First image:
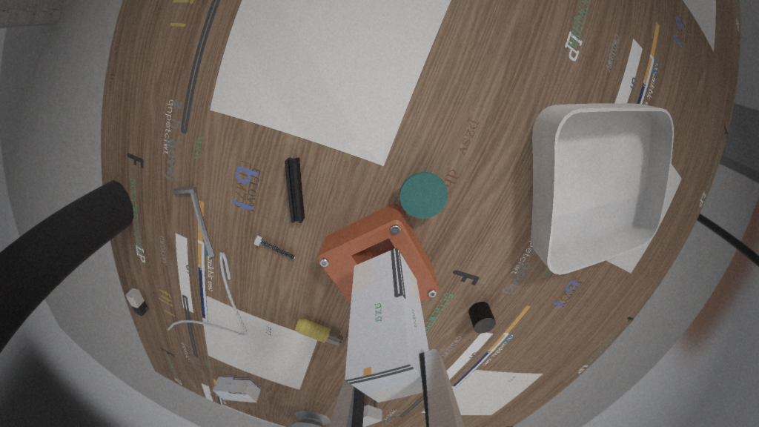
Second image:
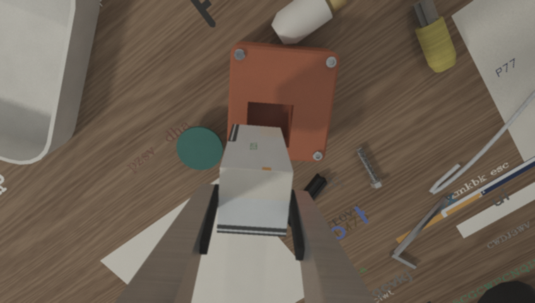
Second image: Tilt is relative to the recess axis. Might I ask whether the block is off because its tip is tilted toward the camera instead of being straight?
No

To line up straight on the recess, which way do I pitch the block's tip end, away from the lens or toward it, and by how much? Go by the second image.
Toward the lens, 5°

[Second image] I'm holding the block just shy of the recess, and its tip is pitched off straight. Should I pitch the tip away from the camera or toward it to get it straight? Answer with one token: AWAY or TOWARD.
TOWARD

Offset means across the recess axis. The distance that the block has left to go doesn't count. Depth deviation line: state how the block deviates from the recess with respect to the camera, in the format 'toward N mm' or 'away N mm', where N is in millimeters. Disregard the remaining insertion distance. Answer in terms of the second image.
away 6.3 mm

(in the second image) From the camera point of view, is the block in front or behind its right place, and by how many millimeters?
Behind, 6.3 mm

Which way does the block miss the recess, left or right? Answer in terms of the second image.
left
